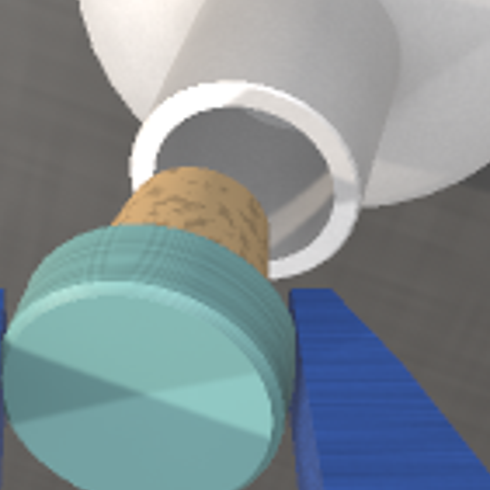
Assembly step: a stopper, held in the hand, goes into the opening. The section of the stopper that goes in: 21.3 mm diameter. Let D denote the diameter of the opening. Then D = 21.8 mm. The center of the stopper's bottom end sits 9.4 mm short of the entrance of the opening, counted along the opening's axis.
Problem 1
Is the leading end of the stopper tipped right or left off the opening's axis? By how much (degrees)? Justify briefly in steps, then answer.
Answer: Leading end at (197, 228)
30 mm back along its center line: (139, 396)
If it were straight, that would be at (128, 395)
The difference has a component of 10.4 px right
At about 9.87 px/mm, that's 10.4 / 9.87 = 1.1 mm
Its tail end leans asin(1.1 / 30) = 2° that way, so its leading end points left
Answer: Left, 2°
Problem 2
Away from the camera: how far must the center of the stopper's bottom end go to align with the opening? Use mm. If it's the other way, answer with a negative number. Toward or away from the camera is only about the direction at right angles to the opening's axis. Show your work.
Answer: Leading end at (197, 228), opening at (242, 186)
Gap along the axis ≈ 9.4 mm
Pushed straight in, it lands at (216, 184)
Its miss has a component of 7.5 px away from the camera
Scale that way ≈ 6.93 px/mm
Offset = 7.5 / 6.93 = 1.1 mm
Answer: -1.1
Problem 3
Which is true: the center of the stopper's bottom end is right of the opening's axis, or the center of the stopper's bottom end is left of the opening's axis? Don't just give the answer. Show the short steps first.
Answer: Leading end at (197, 228), opening at (242, 186)
Gap along the axis ≈ 9.4 mm
Pushed straight in, it lands at (216, 184)
Its miss has a component of 25.6 px left
Scale that way ≈ 8.49 px/mm
Offset = 25.6 / 8.49 = 3.0 mm
Answer: Left
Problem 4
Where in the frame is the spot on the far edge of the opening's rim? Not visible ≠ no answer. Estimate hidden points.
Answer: (215, 254)
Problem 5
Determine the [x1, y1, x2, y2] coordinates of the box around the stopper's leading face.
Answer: [127, 167, 269, 287]
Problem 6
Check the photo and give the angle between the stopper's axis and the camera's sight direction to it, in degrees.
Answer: 37°
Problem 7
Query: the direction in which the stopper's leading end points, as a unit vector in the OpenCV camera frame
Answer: [0.24, -0.61, 0.75]
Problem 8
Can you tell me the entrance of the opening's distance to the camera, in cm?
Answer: 20.8 cm
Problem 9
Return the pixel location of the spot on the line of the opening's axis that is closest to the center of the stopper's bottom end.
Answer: (225, 231)
